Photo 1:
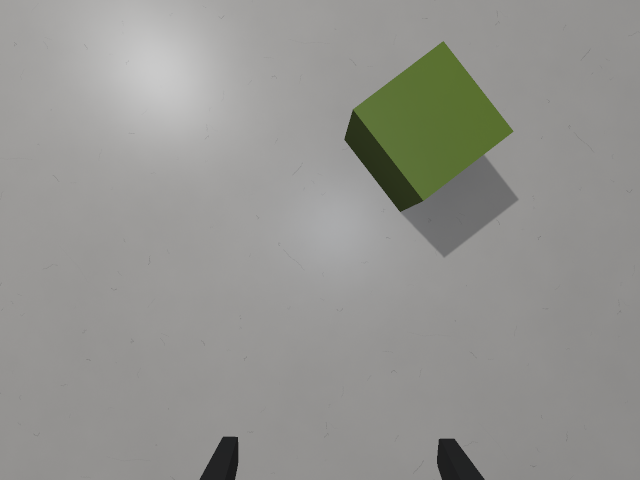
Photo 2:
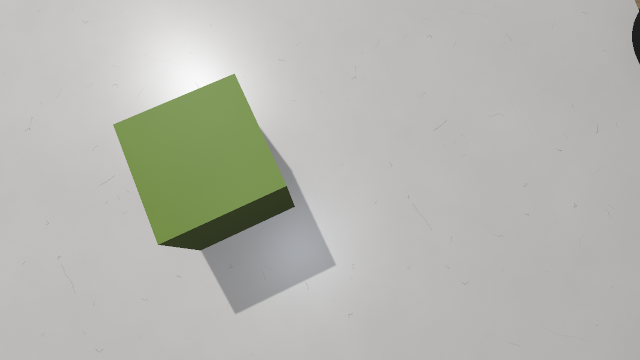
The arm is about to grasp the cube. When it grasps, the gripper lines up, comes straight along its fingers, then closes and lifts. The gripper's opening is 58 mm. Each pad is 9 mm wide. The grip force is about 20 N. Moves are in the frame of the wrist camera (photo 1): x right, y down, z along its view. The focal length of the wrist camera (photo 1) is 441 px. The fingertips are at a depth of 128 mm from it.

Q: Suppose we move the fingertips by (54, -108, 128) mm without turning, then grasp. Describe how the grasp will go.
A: A finger hits the cube on the way in.

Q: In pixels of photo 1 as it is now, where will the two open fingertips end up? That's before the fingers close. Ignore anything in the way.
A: (372, 157) and (471, 159)

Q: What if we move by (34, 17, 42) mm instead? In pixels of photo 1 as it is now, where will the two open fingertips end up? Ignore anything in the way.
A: (346, 440) and (495, 441)

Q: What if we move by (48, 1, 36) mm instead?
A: (386, 405) and (541, 406)

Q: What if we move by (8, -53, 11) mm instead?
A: (269, 263) and (452, 266)

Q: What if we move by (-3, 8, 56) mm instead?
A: (256, 404) and (395, 405)

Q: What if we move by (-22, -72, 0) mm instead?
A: (164, 200) and (364, 204)

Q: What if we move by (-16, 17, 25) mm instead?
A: (204, 461) and (371, 463)

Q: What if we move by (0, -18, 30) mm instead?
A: (253, 359) and (415, 361)
